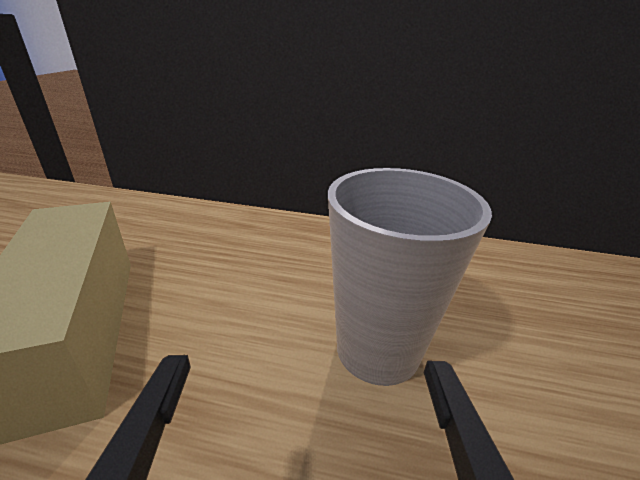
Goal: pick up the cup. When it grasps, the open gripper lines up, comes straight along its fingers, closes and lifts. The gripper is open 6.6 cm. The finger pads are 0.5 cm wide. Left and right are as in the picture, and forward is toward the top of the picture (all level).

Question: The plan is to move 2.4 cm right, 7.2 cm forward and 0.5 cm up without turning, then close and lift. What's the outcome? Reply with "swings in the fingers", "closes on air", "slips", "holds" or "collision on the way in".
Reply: collision on the way in

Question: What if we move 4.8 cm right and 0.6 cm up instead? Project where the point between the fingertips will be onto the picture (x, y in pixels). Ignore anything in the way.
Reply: (484, 353)

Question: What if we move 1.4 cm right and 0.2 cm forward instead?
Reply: (358, 358)

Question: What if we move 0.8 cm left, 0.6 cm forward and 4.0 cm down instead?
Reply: (283, 420)

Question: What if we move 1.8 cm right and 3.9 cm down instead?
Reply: (358, 437)

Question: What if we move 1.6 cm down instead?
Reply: (307, 397)

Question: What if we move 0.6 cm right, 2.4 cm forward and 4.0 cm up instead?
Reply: (335, 196)

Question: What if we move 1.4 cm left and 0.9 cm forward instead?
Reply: (263, 336)

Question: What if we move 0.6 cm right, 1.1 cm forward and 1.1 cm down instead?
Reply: (325, 357)
